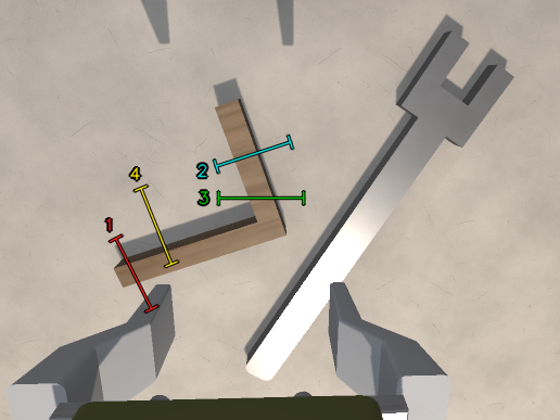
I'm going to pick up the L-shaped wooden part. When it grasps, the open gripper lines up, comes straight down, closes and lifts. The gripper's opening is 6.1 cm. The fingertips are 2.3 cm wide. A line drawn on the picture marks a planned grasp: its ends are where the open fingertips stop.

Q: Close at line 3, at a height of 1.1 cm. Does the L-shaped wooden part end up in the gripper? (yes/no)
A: yes
